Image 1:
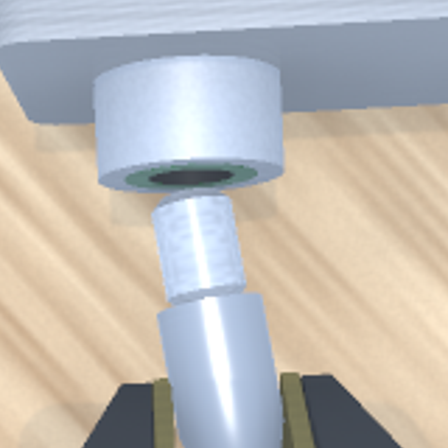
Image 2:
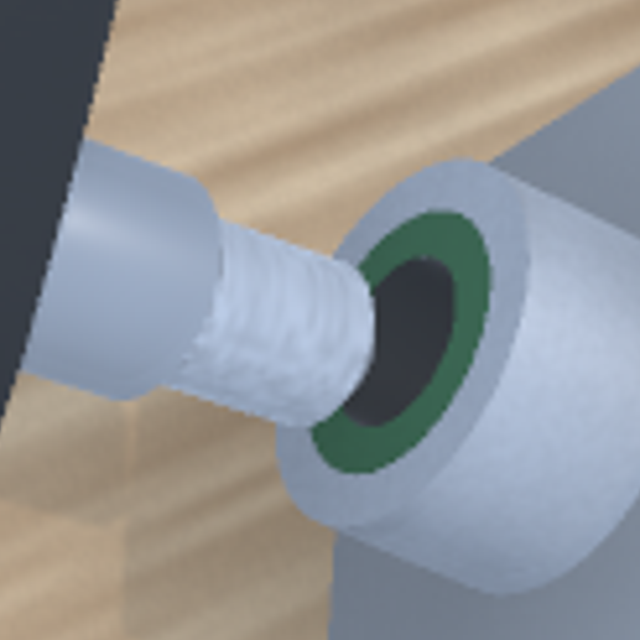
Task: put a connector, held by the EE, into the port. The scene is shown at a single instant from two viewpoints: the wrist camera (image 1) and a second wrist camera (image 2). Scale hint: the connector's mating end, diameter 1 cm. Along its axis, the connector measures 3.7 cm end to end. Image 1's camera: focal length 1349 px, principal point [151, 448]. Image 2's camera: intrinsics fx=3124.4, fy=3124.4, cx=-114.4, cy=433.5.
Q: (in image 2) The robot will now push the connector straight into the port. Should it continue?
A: No. Tilt the connector's back end 4° up in the image and 7° away from the camera, pivoting on its leading end. Move the connector 2.0 mm up in the image and 3.2 mm toward the camera. Then push it straight in.
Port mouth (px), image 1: [191, 176]
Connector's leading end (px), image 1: [188, 195]
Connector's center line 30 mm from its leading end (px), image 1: [232, 431]
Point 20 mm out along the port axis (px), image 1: [198, 341]
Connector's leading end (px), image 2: [335, 350]
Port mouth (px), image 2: [396, 341]
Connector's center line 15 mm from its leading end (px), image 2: [131, 281]
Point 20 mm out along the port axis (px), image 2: [112, 211]
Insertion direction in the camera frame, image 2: [0.85, 0.35, 0.40]
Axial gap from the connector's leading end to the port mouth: 1.6 mm
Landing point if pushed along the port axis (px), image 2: [356, 360]
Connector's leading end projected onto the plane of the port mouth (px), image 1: [188, 182]
